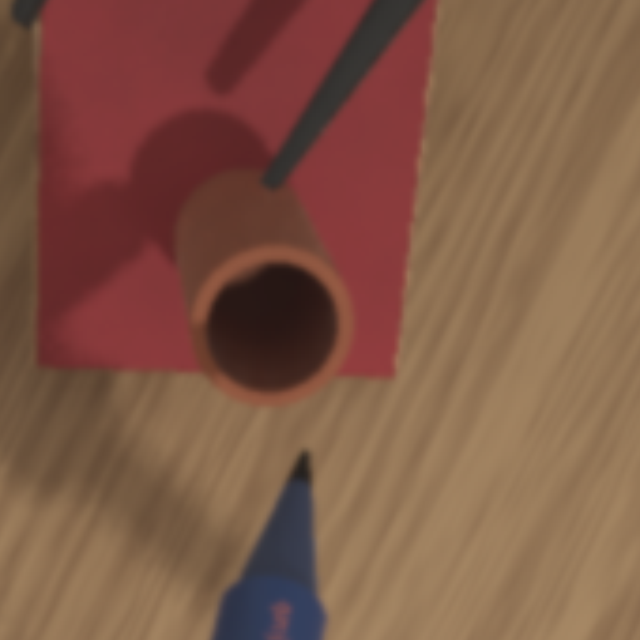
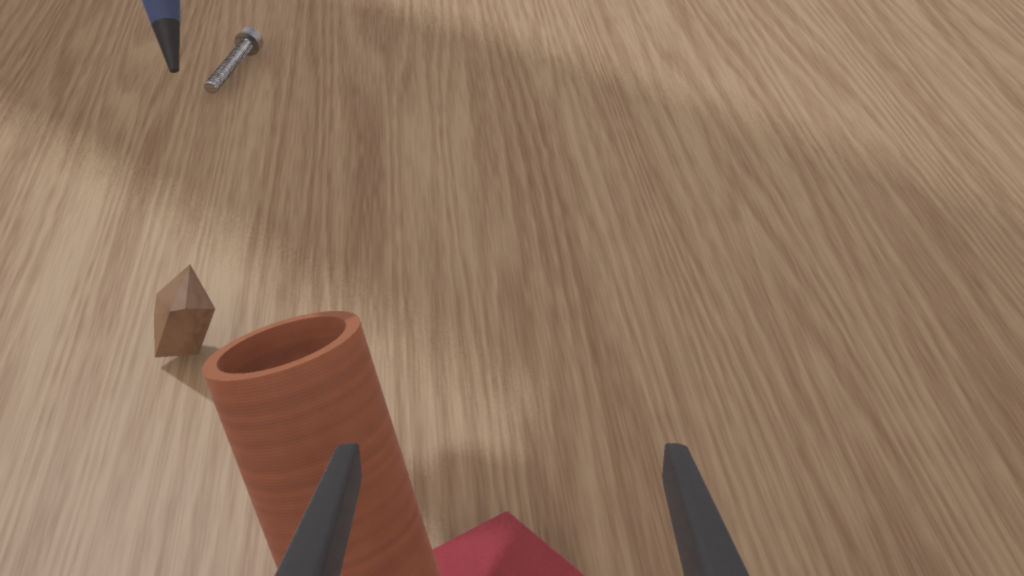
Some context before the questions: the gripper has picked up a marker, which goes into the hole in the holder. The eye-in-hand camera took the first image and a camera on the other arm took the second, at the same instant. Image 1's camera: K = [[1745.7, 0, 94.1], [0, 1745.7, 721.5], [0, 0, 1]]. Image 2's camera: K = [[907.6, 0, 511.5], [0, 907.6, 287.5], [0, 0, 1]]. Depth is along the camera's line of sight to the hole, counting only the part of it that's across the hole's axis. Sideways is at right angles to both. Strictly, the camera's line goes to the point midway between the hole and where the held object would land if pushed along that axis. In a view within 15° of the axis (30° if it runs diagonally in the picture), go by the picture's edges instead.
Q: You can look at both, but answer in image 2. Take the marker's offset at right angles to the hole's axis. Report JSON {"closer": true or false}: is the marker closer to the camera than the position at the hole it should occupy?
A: {"closer": false}
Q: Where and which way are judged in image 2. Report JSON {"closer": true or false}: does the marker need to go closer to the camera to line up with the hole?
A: {"closer": true}
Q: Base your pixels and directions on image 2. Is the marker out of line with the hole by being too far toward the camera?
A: No
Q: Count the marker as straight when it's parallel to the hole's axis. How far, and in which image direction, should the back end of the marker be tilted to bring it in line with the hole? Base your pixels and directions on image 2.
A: 8° to the left
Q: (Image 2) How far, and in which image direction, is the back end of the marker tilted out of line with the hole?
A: 8° to the right
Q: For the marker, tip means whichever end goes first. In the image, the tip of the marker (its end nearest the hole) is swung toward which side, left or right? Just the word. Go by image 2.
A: left
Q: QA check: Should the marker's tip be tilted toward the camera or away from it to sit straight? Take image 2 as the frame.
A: The tip should be tilted 26° away from the camera.
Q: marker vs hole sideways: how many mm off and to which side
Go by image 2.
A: 1.7 mm, left
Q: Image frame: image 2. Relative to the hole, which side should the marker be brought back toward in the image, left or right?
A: Right
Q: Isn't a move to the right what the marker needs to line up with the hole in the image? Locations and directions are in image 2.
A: Yes
